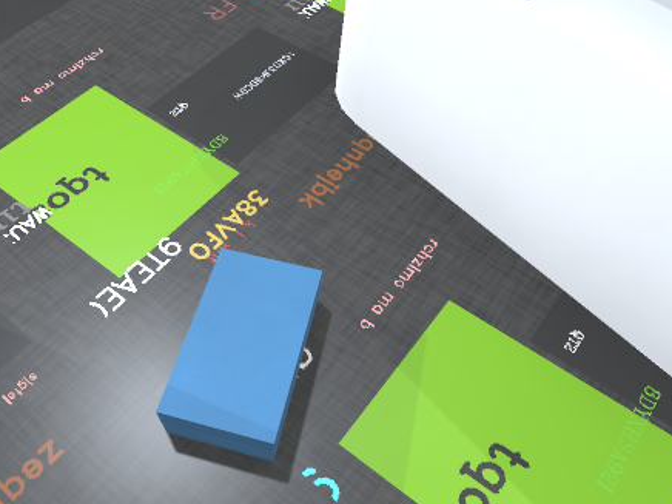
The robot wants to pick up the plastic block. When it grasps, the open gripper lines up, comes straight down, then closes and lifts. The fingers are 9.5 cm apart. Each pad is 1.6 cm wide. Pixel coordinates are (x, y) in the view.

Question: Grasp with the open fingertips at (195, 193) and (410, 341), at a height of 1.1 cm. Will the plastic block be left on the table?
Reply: Yes.
